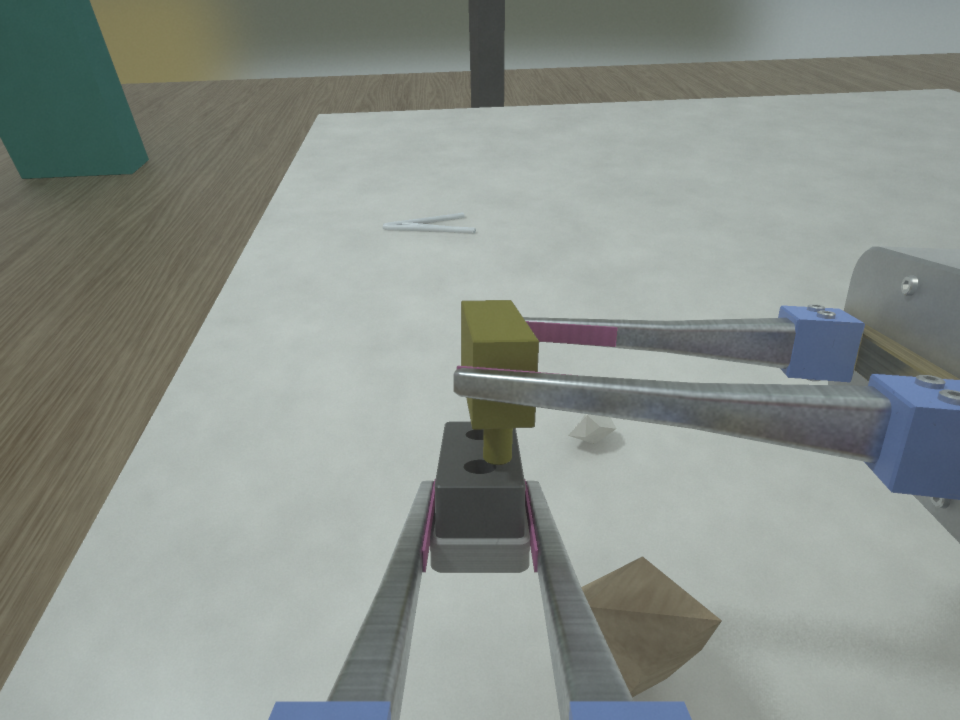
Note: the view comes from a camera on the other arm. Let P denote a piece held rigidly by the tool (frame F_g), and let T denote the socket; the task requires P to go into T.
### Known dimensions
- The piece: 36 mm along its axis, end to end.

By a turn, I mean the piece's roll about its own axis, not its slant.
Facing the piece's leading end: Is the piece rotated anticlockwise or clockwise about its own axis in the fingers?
Clockwise
